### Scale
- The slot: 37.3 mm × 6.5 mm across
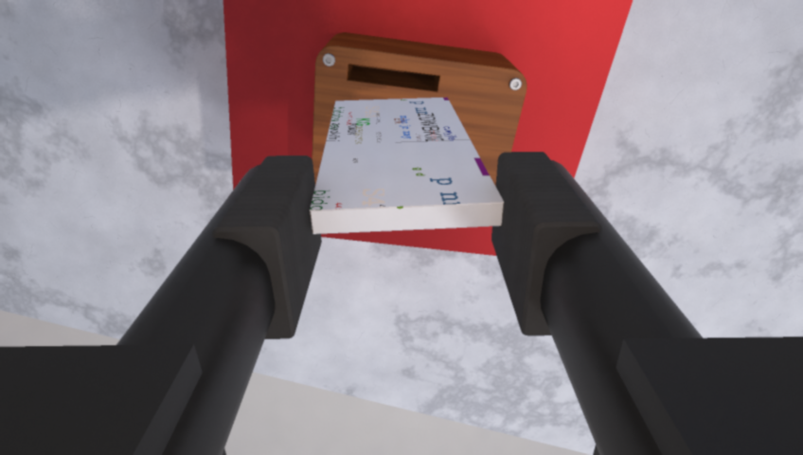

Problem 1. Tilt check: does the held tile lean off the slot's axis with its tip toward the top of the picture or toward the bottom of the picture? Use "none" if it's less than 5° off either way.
none
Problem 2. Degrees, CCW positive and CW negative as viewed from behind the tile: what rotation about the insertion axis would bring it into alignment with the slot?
-8.1°
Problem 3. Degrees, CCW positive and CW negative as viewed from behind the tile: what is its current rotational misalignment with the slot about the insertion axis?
8.1°
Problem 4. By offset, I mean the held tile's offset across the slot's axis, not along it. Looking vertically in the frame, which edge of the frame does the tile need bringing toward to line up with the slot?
The bottom edge
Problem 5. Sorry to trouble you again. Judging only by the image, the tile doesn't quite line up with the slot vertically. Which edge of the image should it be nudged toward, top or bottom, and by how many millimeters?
Bottom, 0.7 mm
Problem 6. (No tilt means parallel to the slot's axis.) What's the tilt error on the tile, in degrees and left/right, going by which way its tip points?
3.5° left
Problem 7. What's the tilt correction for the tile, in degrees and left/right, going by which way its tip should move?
3.5° right
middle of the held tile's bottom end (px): (392, 106)
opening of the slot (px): (393, 78)
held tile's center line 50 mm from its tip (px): (400, 166)
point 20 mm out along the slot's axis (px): (392, 90)
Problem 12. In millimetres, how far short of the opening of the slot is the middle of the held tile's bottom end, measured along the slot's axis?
Unclear when looking along the axis: about 39 to 60 mm. A look from the side would settle it.
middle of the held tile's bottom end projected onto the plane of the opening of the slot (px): (394, 76)
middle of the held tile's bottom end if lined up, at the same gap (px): (390, 108)
